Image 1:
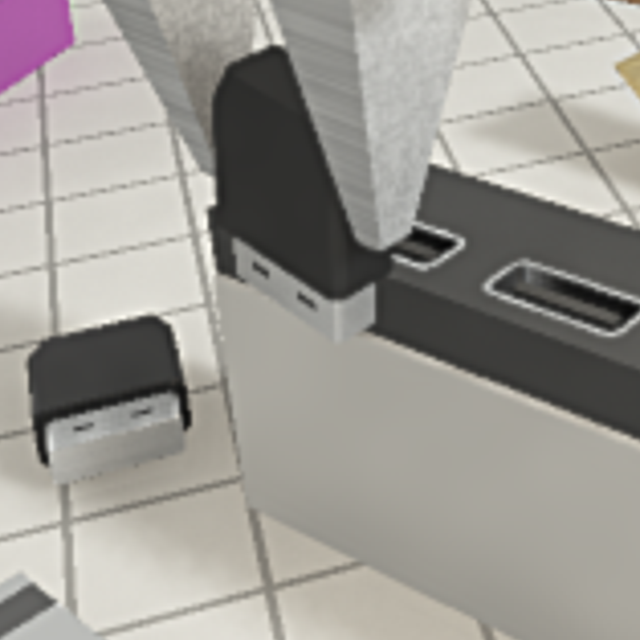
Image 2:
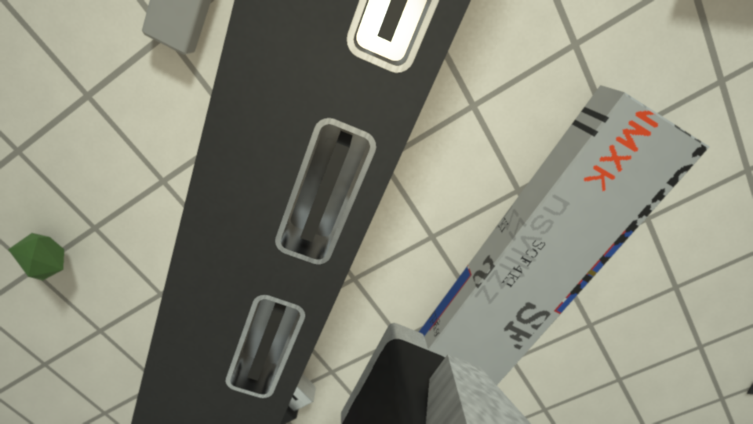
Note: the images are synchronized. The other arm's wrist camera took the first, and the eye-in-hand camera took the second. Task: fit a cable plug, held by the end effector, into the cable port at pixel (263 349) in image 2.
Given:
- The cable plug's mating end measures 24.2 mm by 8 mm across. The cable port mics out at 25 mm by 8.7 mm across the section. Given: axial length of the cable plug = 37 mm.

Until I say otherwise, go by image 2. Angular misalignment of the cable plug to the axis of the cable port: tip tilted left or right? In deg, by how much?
3 degrees left
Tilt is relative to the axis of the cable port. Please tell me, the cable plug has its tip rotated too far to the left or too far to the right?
Too far to the left.
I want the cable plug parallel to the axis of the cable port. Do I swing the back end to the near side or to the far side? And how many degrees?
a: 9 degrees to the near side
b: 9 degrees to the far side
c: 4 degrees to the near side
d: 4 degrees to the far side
b
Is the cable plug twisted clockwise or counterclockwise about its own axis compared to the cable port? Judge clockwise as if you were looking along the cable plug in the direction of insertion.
Clockwise
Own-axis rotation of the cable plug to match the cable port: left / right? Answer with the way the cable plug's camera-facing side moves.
Left
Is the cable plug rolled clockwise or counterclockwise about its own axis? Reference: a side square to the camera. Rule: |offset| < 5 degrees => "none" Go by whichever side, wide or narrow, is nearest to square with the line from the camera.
Clockwise
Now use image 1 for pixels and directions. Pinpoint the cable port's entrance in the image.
(388, 234)
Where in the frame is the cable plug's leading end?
(304, 297)
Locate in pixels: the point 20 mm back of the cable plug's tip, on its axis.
(302, 187)
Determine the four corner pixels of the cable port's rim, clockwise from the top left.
(316, 226), (352, 204), (463, 242), (427, 267)
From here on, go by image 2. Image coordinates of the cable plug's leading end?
(381, 375)
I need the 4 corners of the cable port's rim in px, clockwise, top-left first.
(260, 296), (302, 310), (267, 396), (228, 384)
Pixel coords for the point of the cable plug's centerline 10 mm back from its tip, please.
(386, 411)
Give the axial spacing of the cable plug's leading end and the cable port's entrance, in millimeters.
3.1
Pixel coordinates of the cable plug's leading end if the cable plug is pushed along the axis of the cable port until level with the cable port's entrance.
(381, 364)
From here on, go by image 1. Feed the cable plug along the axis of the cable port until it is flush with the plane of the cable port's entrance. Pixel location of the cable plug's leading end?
(307, 315)
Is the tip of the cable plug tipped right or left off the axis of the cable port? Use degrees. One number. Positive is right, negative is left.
-6
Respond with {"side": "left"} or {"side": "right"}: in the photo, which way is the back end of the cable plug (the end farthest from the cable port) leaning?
{"side": "right"}
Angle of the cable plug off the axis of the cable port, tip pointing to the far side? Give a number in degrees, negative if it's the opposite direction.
8
